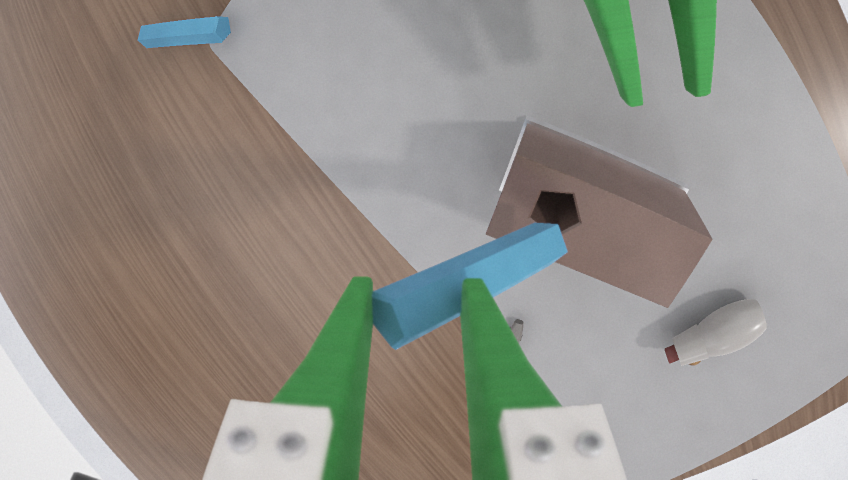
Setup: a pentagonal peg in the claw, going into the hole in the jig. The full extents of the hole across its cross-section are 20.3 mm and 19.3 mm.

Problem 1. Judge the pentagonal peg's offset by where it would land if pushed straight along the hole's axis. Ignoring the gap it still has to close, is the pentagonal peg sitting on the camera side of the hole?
No
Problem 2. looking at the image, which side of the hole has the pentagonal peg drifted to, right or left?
left
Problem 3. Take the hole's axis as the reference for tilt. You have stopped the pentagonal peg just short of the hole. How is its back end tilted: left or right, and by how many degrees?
Left, 31°
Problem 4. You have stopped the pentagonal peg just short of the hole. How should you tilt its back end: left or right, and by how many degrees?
Right, 31°
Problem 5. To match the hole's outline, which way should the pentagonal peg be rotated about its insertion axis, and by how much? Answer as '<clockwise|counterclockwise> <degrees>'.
clockwise 14
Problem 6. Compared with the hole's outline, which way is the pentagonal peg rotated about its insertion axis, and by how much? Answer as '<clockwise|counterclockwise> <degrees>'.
counterclockwise 14
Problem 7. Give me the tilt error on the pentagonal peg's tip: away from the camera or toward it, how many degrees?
Away from the camera, 5°
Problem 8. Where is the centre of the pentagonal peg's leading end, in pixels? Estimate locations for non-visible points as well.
[549, 241]
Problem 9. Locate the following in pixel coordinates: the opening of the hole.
[555, 213]
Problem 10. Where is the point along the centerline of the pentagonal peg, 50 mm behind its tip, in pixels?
[455, 288]
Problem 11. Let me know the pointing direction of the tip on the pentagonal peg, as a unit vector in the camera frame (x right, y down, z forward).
[0.75, -0.28, 0.60]
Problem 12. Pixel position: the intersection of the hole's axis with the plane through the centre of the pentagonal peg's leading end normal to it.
[553, 230]
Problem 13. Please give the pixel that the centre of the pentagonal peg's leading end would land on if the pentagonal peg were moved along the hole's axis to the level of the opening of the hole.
[551, 224]
